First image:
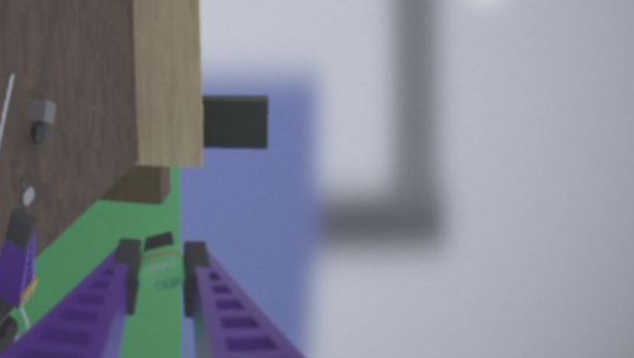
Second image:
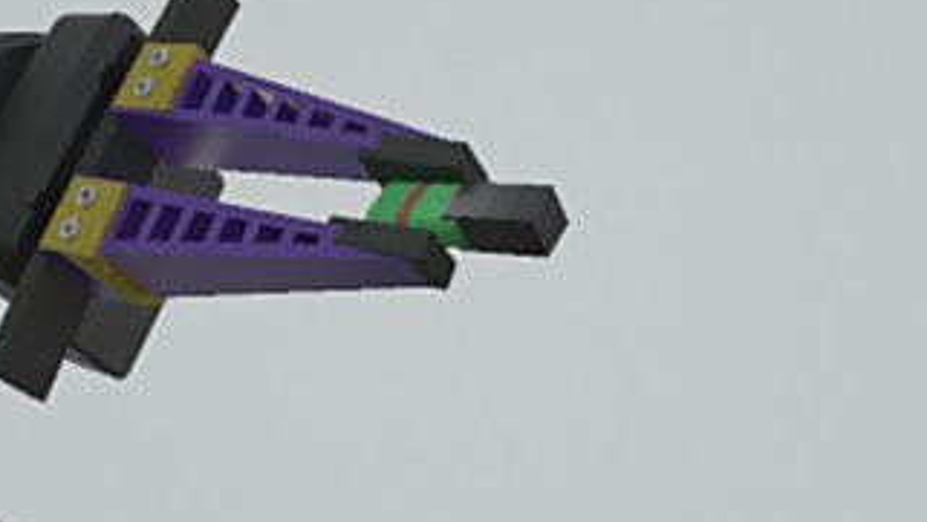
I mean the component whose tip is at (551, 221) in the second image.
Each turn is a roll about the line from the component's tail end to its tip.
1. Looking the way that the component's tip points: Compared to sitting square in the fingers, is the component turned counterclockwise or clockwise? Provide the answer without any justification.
counterclockwise
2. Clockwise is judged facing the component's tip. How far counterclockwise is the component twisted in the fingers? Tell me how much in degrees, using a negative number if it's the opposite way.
-16
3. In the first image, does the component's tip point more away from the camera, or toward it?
away
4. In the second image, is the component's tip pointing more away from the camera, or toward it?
toward
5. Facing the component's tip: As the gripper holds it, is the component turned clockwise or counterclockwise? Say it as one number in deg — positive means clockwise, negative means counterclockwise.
16
